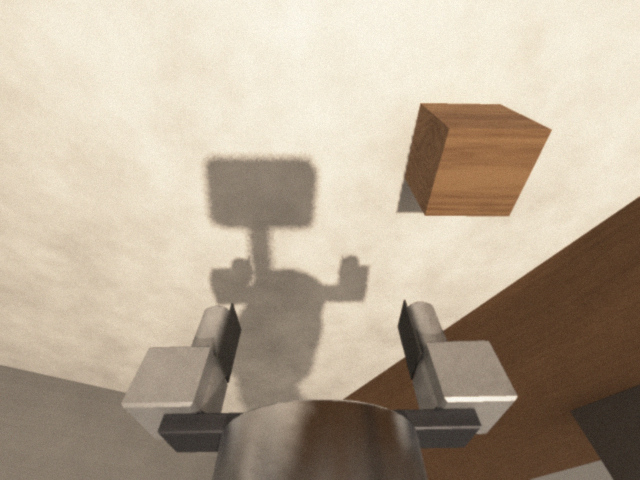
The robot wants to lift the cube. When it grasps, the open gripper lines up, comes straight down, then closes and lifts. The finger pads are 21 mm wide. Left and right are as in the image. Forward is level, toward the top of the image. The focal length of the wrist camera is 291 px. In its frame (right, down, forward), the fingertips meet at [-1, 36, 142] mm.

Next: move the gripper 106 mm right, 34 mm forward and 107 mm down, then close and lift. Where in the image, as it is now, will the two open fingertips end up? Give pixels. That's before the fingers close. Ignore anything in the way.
[411, 160] and [523, 158]

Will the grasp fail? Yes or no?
No

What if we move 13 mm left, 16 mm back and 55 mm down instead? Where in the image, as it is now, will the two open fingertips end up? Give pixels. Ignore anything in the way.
[239, 264] and [357, 261]

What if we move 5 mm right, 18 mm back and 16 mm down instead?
[257, 313] and [397, 310]
